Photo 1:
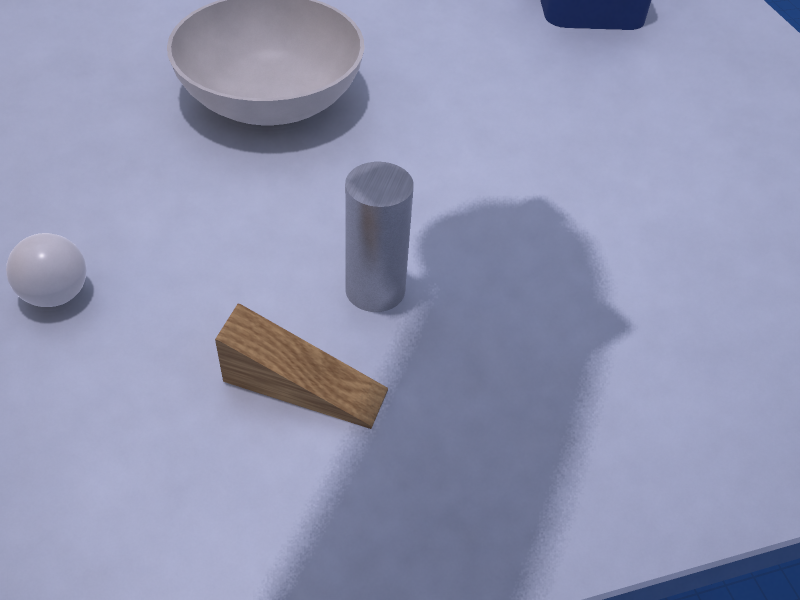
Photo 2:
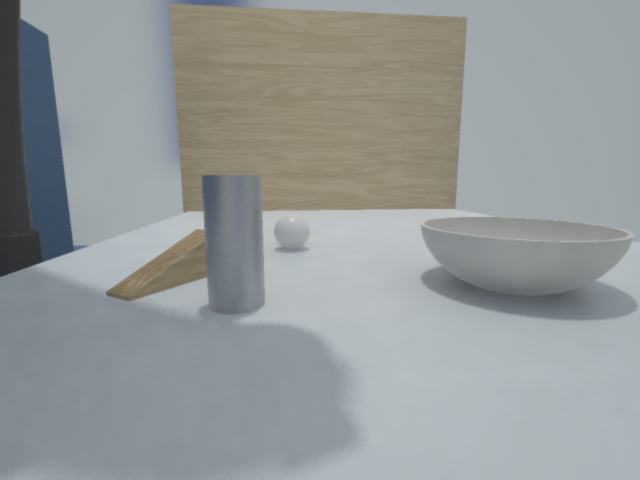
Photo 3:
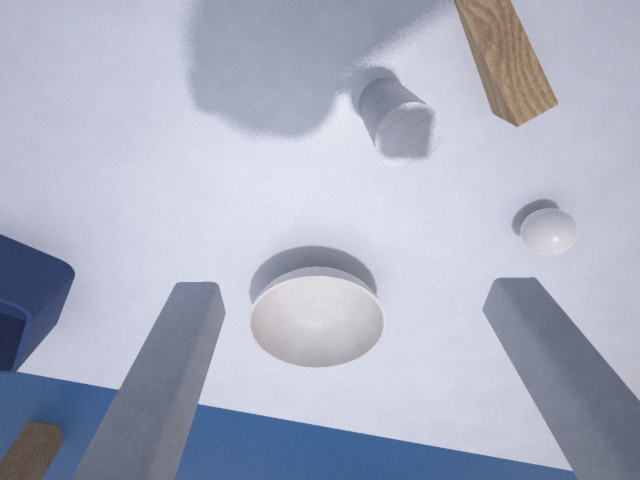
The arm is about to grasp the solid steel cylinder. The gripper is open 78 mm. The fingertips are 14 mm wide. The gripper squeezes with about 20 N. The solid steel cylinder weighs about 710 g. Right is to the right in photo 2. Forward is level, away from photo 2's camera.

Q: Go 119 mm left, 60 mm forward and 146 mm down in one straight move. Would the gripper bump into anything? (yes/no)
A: no
